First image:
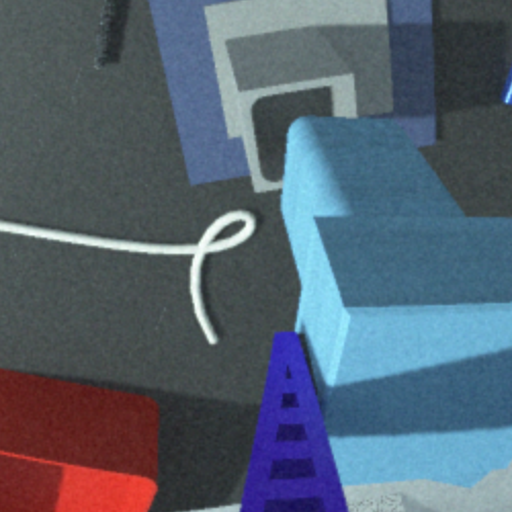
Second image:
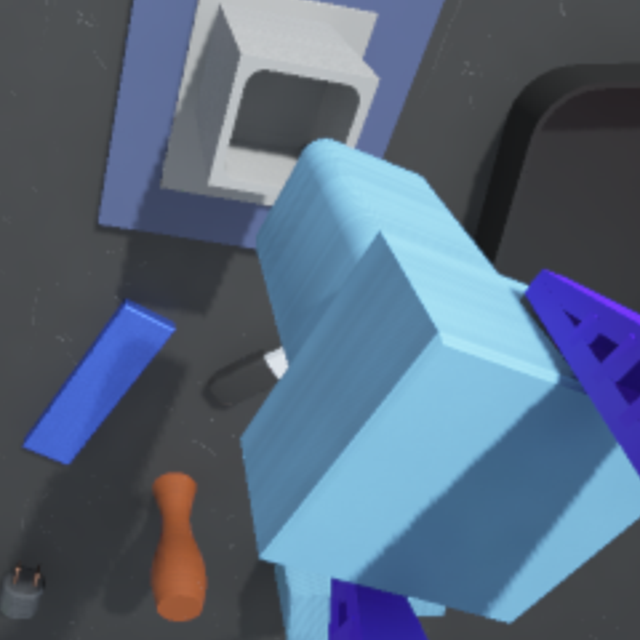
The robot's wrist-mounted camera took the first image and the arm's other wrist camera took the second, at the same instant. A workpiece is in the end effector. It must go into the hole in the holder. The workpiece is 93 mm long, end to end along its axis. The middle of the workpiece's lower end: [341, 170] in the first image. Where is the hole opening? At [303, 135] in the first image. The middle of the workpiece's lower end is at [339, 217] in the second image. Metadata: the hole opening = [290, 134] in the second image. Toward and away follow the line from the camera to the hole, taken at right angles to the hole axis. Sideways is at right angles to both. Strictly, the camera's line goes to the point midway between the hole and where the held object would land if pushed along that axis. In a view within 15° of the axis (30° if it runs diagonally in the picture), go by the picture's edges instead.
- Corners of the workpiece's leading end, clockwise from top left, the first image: [289, 115], [405, 119], [385, 220], [279, 219]
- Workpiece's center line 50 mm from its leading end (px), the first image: [388, 271]
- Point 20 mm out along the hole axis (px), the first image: [313, 159]
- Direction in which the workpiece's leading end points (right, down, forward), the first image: [0.00, -0.56, 0.83]
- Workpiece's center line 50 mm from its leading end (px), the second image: [397, 334]
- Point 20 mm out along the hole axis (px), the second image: [302, 160]
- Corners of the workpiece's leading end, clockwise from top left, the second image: [313, 132], [436, 182], [361, 290], [247, 249]
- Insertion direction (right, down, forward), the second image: [0.00, -0.56, 0.83]
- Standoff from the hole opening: 42.6 mm
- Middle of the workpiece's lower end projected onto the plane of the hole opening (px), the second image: [307, 152]
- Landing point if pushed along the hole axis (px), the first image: [313, 115]
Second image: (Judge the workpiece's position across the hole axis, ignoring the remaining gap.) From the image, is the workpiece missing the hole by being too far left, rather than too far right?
No
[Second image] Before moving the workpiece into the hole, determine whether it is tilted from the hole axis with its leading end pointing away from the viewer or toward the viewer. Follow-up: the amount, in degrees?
0°
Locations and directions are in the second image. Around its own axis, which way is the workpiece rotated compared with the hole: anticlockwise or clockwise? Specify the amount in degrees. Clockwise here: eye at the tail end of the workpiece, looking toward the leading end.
Clockwise, 12°
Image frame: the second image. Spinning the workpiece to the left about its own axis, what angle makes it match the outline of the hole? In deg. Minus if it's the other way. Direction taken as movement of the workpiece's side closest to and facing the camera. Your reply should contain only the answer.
+12
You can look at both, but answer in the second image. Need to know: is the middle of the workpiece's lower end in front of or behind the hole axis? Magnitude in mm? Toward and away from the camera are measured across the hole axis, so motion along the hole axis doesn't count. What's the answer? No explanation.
Behind, 8.1 mm
